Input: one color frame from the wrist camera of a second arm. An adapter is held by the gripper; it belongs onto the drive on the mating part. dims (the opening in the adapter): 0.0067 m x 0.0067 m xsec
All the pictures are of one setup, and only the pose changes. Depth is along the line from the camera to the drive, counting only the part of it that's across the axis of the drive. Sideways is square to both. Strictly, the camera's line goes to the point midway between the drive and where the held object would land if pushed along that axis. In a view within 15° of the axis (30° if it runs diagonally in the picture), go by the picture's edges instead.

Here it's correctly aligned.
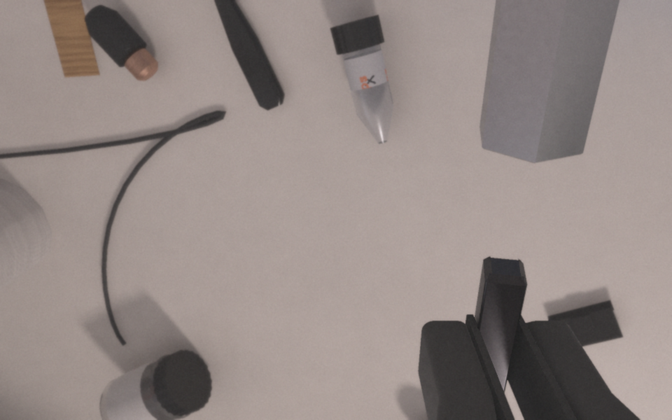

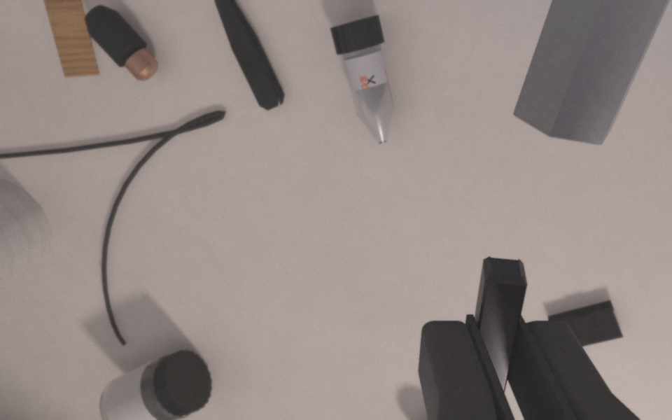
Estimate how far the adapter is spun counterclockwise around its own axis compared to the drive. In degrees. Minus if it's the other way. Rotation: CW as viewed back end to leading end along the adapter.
-23
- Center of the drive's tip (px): [505, 266]
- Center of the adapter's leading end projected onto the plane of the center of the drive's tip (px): [536, 244]
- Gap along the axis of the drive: 21.4 mm

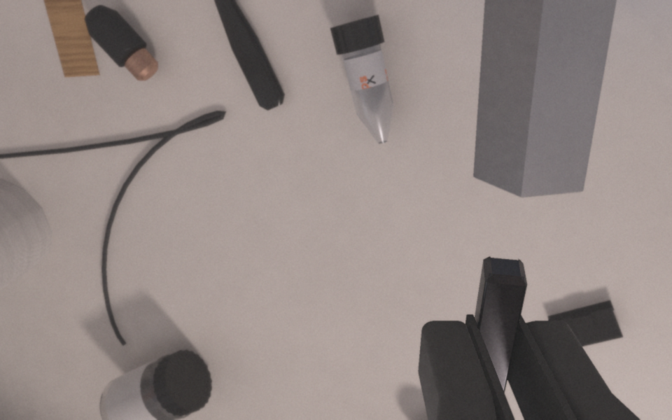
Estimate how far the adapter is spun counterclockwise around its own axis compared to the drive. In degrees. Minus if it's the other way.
-15
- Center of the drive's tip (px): [505, 266]
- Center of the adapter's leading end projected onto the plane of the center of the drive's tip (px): [506, 298]
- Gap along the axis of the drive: 20.4 mm

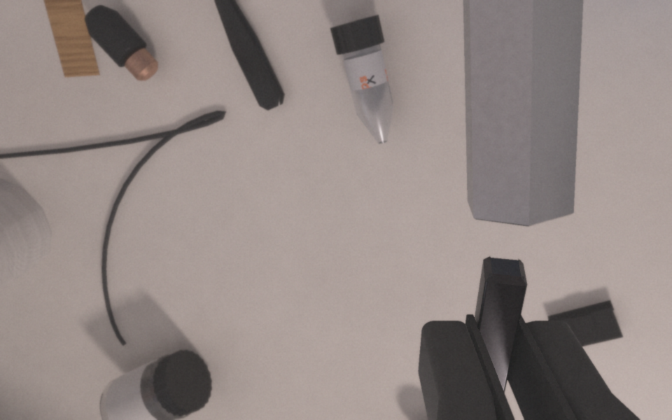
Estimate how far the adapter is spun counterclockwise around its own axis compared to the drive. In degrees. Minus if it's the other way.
4
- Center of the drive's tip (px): [505, 266]
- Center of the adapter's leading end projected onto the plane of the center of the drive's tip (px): [503, 283]
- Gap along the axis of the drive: 13.2 mm

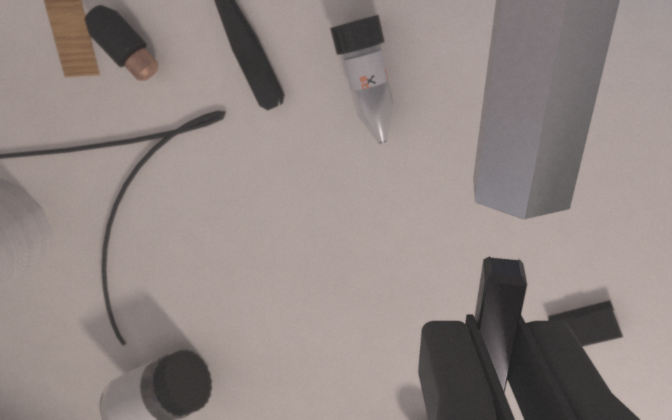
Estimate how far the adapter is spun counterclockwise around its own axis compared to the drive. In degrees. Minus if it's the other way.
0
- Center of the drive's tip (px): [505, 266]
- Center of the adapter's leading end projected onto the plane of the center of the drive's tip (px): [505, 266]
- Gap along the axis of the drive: 13.1 mm

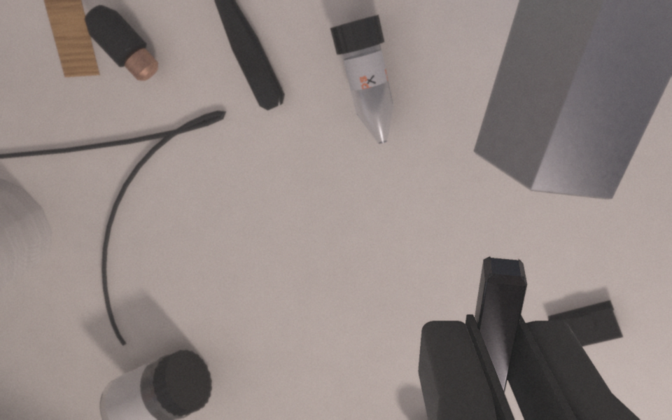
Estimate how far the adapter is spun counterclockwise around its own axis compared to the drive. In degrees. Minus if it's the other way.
-19
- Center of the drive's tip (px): [505, 266]
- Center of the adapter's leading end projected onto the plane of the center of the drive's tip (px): [503, 371]
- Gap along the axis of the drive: 28.7 mm

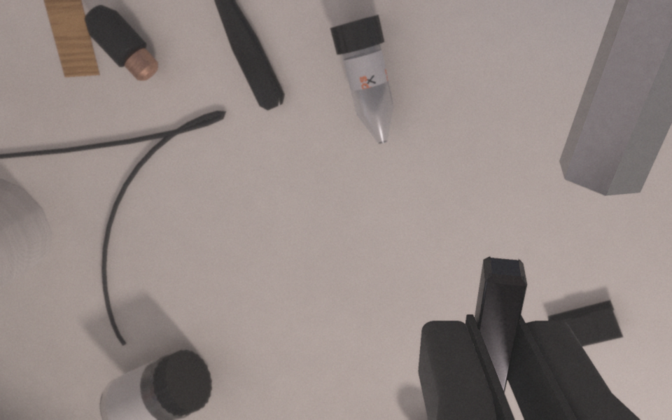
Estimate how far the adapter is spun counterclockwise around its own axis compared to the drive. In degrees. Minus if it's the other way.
-2
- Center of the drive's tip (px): [505, 266]
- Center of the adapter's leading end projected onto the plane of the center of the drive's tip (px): [590, 205]
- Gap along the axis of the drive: 5.9 mm

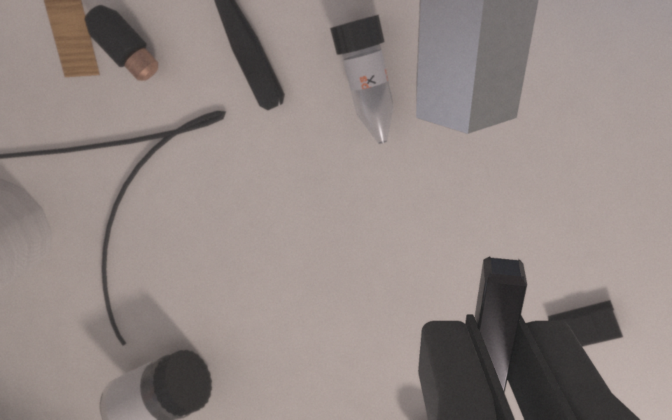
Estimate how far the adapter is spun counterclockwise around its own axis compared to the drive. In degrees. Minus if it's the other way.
4
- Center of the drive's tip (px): [505, 266]
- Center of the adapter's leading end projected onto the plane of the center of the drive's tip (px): [446, 263]
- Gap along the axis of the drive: 26.5 mm
